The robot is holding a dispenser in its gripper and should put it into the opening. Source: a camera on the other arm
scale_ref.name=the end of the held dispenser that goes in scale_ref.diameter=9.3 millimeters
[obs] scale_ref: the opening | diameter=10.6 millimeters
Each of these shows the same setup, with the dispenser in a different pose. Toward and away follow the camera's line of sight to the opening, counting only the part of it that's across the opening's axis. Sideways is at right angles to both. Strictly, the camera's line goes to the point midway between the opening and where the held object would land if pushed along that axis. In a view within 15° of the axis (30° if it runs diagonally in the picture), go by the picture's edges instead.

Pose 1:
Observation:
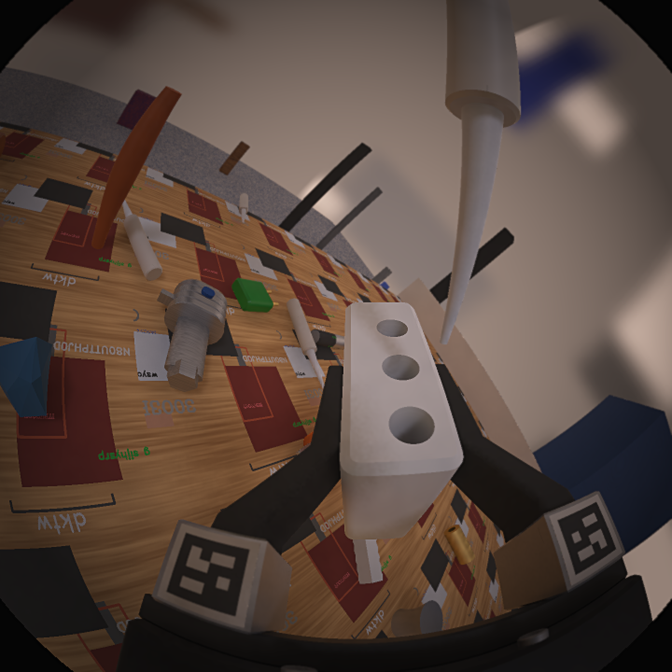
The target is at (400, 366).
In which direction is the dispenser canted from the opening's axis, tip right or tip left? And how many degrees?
left, 5°

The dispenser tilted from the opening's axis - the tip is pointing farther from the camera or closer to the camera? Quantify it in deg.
closer, 14°

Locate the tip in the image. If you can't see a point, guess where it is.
(443, 342)

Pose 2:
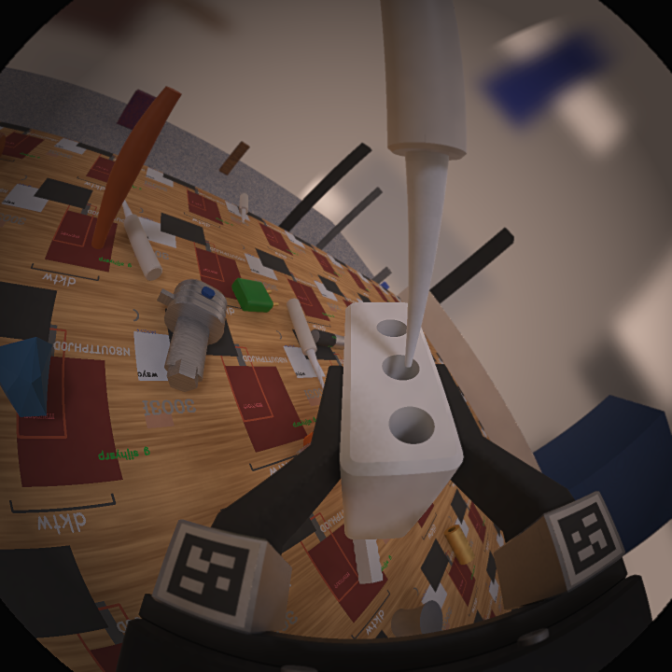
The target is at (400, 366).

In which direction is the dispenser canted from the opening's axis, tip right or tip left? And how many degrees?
0°

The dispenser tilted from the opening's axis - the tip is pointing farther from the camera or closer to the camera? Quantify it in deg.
closer, 5°

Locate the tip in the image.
(407, 365)

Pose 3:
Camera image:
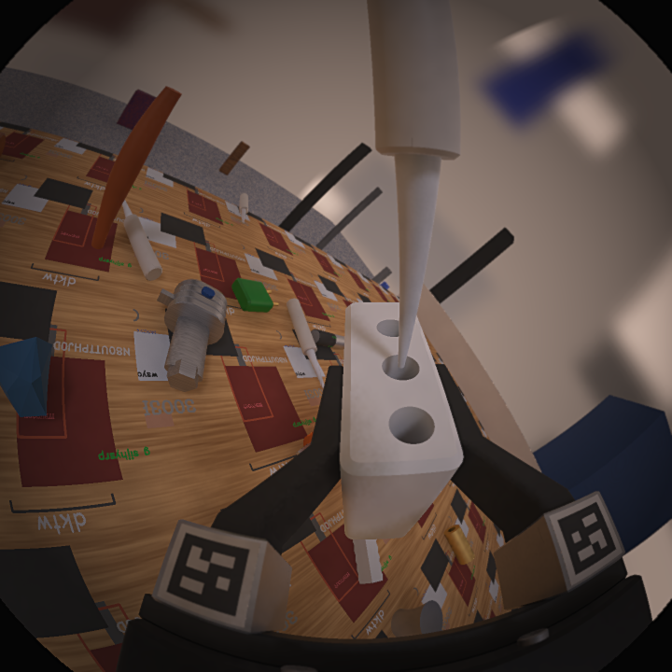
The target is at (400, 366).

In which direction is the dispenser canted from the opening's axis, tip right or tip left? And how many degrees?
0°

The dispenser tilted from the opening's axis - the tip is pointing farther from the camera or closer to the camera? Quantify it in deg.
0°

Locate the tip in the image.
(401, 366)
